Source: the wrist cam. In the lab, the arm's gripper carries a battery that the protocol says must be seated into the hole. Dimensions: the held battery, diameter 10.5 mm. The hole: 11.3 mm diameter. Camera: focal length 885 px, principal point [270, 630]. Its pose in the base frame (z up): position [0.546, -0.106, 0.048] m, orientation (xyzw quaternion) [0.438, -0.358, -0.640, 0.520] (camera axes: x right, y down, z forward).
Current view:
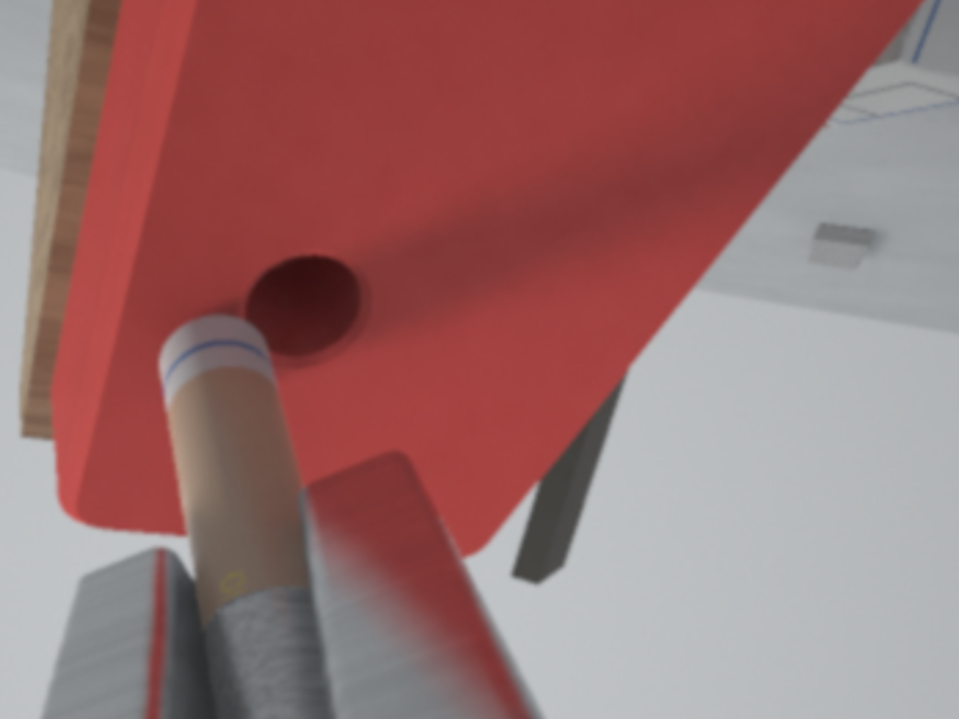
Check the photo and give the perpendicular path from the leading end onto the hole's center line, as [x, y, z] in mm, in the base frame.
[0.4, -7.9, -5.7]
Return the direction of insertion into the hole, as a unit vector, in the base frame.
[-0.78, 0.34, -0.52]
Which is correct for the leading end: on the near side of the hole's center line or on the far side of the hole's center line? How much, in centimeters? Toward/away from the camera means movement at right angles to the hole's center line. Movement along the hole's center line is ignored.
0.2 cm to the far side
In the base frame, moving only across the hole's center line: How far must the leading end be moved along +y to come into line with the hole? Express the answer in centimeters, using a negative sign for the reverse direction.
-0.8
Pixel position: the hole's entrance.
[305, 313]
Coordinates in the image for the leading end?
[213, 359]
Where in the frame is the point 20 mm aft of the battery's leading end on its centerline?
[247, 513]
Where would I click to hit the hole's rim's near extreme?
[294, 262]
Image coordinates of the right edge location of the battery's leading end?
[263, 344]
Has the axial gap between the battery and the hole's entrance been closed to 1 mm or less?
Yes
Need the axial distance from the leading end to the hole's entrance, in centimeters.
0.0
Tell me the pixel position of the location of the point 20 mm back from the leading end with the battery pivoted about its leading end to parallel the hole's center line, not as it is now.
[247, 513]
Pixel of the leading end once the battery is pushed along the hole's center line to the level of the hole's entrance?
[213, 358]
